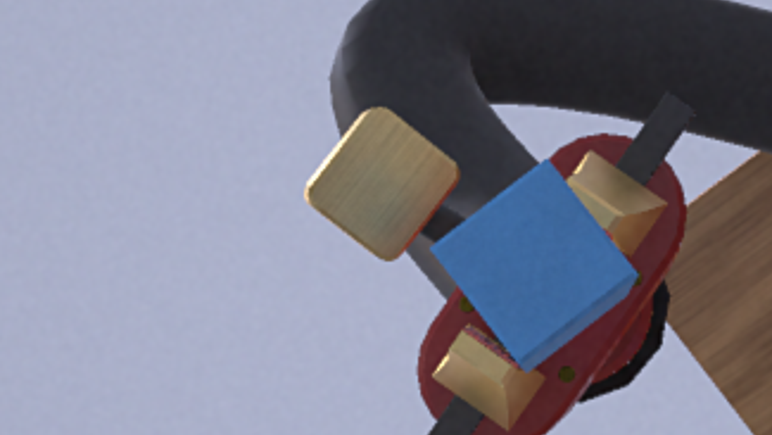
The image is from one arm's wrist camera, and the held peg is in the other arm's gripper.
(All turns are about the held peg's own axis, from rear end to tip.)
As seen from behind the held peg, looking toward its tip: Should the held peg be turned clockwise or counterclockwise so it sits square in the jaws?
Clockwise

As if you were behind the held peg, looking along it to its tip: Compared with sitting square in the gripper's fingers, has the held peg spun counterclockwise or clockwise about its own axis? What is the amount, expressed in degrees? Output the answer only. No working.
Counterclockwise, 17°

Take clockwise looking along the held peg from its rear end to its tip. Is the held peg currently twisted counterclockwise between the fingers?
Yes

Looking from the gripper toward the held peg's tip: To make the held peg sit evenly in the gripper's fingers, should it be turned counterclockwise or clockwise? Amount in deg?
Clockwise, 17°
